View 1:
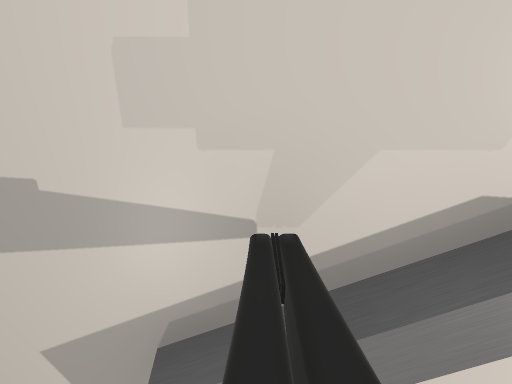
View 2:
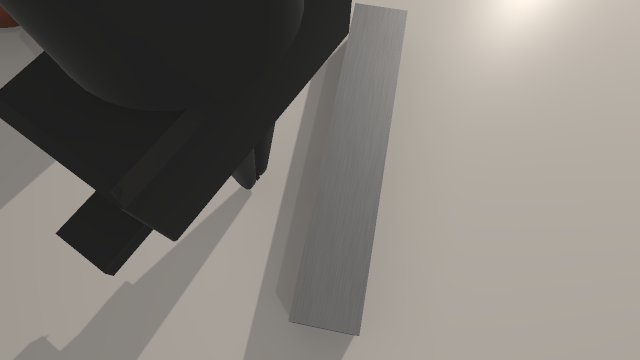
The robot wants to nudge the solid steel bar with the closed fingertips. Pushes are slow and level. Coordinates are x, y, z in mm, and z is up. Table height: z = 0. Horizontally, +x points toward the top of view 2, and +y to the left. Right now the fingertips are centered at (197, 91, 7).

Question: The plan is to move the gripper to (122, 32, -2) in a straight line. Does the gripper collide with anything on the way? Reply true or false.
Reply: true
